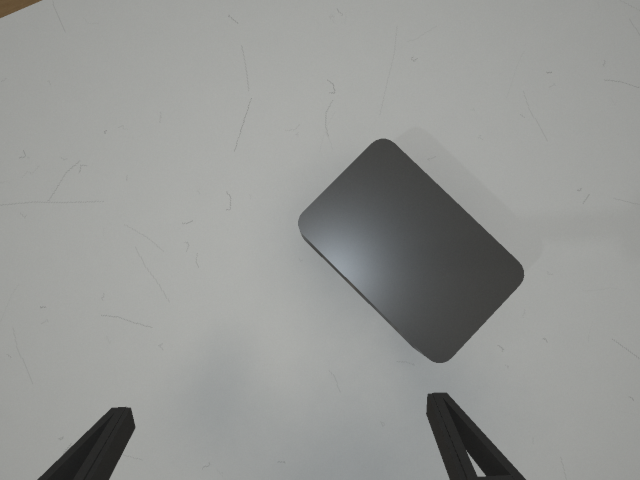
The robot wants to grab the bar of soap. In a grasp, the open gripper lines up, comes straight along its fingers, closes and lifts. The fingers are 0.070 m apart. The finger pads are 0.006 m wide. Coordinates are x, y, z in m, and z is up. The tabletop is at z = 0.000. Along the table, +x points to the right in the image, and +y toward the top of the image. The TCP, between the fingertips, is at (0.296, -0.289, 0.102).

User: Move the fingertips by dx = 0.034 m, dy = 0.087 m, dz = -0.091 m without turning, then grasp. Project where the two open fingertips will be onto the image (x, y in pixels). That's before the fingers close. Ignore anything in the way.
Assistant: (296, 164) and (443, 158)

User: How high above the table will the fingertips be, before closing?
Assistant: 0.011 m

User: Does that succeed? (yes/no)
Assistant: no

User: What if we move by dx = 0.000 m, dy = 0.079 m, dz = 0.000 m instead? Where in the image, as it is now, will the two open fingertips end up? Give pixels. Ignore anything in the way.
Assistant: (146, 97) and (419, 86)

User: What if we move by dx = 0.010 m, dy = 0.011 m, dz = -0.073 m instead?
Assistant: (234, 332) and (404, 324)

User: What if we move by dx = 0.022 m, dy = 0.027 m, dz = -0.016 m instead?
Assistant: (240, 301) and (487, 290)
